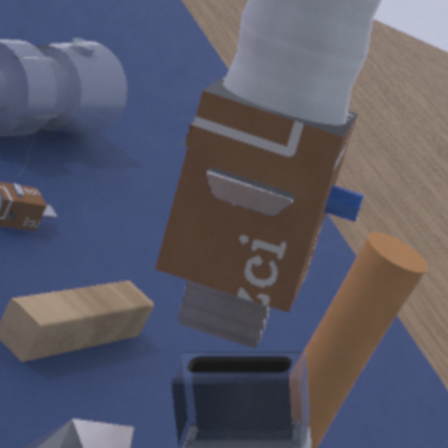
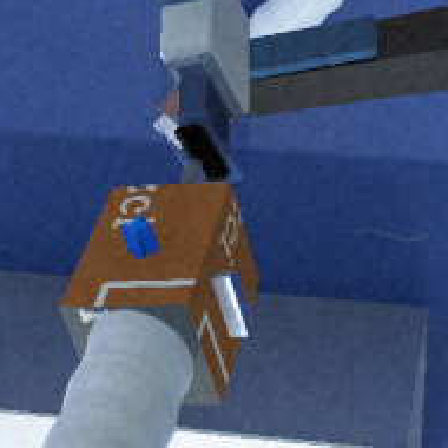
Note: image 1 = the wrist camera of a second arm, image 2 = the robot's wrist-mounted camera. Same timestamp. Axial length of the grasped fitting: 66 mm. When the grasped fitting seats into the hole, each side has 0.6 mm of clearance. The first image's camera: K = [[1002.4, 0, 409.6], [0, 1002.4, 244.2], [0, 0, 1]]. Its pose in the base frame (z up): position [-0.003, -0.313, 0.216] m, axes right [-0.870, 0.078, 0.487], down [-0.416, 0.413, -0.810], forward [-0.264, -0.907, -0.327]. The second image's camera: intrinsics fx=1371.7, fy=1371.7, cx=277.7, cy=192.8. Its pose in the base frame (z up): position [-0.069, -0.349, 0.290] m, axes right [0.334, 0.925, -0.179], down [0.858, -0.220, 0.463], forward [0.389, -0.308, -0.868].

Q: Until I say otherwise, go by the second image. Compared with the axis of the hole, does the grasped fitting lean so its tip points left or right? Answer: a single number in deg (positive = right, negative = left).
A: 12
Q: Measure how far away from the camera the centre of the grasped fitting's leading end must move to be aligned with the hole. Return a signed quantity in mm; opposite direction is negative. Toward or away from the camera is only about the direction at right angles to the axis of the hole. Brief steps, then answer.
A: The second image: tip at (203, 190), hole at (203, 153)
The first image: tip at (217, 333), hole at (239, 364)
Let g be the gap along the axis, d the offset away from the second image's camera, and s the offset to the right in the second image
s ≈ 0.1 mm
In the second image it looks 3.8 mm out along the axis: 0.81 g + 0.59 d = 3.8
In the first image it looks -1.9 mm across the axis (right is positive): -0.84 d - 0.54 s = -1.9
Solving: g = 3.1 mm, d = 2.2 mm
Final answer: -2.2
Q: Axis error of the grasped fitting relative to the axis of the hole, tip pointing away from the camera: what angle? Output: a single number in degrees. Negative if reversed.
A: 15
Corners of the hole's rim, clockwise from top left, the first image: (194, 357), (289, 357), (286, 371), (189, 371)
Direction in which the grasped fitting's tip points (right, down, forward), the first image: [-0.31, 0.90, 0.29]
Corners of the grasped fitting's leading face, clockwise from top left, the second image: (187, 160), (200, 159), (218, 219), (206, 219)
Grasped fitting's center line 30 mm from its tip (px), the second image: (123, 404)
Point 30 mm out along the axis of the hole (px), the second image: (195, 417)
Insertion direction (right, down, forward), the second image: [-0.01, -0.82, 0.57]
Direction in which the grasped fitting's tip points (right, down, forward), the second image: [0.19, -0.63, 0.75]
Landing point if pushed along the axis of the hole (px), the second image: (204, 165)
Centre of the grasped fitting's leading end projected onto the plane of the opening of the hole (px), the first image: (220, 360)
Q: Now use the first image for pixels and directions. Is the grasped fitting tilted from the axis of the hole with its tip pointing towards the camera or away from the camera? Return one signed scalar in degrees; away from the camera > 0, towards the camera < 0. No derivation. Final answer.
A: -3
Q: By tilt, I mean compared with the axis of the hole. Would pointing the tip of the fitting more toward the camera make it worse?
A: Yes
